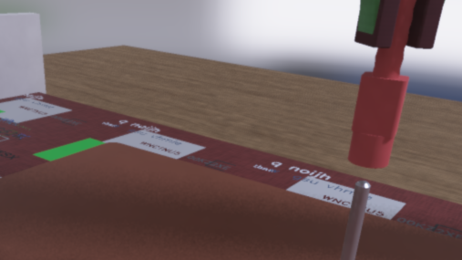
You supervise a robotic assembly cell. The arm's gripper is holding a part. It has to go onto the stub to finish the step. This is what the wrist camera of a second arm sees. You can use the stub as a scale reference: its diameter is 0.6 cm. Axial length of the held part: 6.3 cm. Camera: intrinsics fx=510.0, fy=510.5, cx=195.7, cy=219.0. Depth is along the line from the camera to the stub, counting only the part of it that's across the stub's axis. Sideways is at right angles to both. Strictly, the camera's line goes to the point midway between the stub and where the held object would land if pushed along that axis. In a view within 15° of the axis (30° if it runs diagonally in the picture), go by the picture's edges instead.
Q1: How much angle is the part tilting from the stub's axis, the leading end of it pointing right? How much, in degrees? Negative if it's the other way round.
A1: 0
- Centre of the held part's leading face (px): x=367, y=161
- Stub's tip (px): x=363, y=182
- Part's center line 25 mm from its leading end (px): x=380, y=98
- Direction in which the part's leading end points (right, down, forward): [-0.05, 0.89, 0.44]
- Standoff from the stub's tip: 0.0087 m
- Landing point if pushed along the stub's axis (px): x=363, y=182
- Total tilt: 0°
